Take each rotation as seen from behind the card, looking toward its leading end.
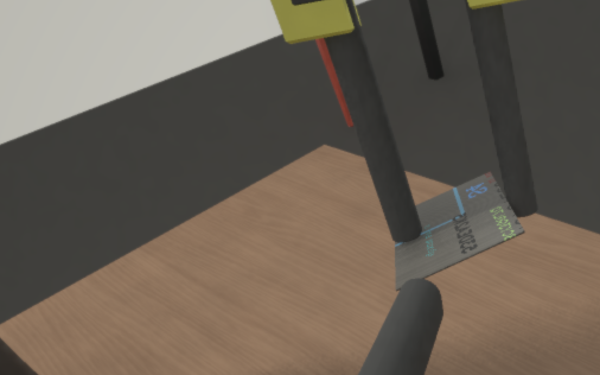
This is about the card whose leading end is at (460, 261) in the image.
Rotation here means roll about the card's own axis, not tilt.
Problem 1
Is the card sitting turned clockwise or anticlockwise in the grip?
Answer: Clockwise
